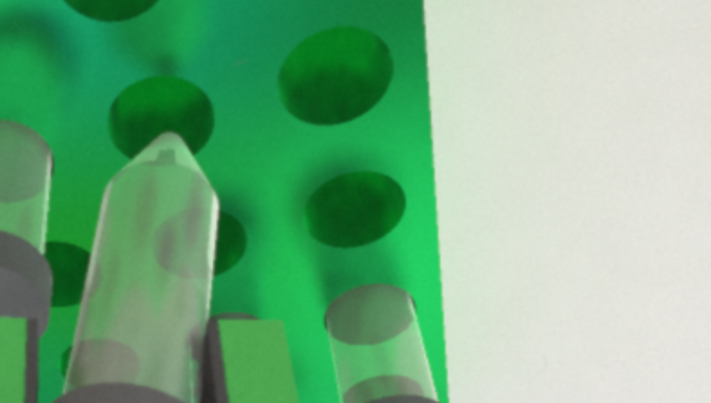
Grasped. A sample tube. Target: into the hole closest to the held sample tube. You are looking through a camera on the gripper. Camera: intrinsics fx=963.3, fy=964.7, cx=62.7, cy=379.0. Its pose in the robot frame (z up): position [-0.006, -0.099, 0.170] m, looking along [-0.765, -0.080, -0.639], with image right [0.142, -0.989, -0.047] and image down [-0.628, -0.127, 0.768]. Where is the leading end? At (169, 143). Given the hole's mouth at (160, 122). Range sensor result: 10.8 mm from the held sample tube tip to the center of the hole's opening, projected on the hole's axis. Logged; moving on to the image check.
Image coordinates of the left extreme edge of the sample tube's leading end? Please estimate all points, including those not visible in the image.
(156, 143)
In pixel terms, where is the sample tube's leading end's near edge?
(169, 132)
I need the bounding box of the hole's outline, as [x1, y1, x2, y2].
[107, 75, 214, 165]
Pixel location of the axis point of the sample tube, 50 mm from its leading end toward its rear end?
(133, 387)
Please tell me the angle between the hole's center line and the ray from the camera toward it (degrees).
35 degrees
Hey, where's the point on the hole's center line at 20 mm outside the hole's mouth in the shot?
(163, 199)
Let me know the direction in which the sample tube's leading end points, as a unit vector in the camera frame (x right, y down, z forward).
[0.16, -0.76, 0.62]
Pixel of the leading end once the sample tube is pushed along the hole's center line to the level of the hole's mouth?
(167, 103)
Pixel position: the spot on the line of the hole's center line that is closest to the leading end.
(162, 162)
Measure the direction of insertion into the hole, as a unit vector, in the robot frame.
[0.00, 0.00, -1.00]
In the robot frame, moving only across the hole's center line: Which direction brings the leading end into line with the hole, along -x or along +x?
-x
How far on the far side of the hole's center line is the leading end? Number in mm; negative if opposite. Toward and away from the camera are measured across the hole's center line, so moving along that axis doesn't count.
-3.6
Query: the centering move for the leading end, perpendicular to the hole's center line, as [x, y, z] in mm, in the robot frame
[-3.8, 0.3, 0.0]
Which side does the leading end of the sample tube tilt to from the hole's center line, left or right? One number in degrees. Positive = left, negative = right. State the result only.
-7
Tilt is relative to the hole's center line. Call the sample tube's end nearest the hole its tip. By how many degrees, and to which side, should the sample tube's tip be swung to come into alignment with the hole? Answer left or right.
7 degrees, left
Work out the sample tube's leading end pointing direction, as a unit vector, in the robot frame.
[0.03, -0.11, -0.99]
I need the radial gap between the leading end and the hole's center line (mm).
3.8 mm
